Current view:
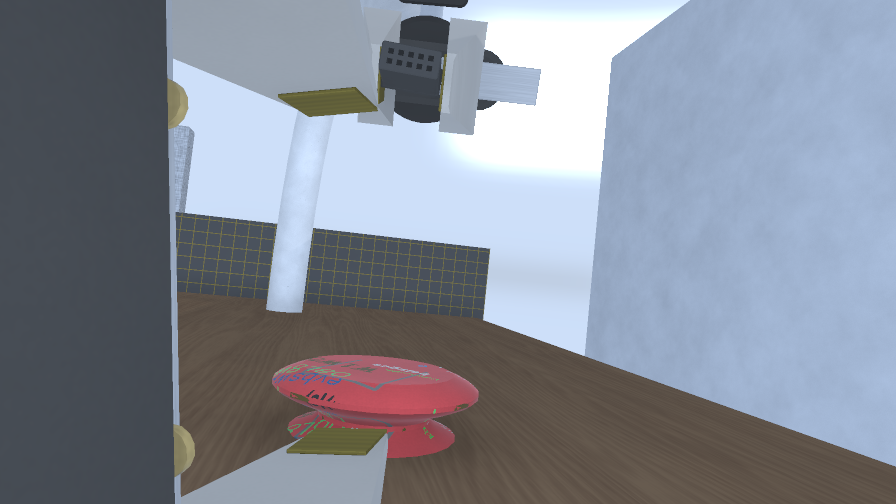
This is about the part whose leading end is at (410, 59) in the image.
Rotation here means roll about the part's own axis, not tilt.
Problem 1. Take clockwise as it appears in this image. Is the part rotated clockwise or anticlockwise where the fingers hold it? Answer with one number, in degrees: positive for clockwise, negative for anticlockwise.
+4

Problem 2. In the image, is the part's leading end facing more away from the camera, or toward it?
Toward

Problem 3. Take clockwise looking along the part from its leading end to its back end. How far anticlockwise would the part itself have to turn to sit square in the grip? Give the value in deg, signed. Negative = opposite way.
+4

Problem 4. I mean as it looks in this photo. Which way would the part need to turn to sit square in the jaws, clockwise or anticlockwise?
Anticlockwise
